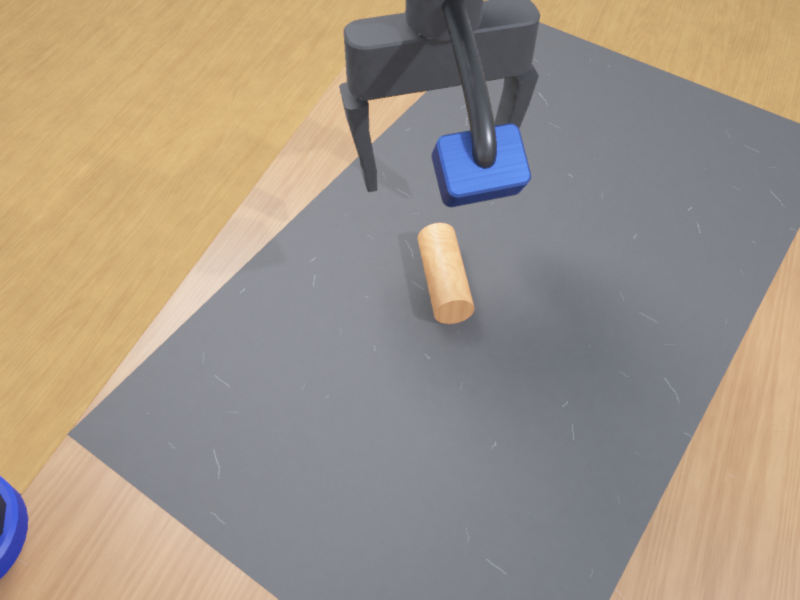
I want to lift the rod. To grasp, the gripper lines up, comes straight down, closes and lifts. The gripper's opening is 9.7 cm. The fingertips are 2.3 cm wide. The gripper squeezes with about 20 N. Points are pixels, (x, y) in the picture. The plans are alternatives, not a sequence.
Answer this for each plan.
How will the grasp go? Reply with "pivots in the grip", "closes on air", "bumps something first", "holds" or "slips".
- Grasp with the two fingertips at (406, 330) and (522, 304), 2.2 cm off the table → slips
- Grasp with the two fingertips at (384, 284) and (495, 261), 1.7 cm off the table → holds
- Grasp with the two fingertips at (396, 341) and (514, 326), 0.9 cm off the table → closes on air
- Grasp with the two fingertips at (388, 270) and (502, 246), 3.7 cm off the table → closes on air
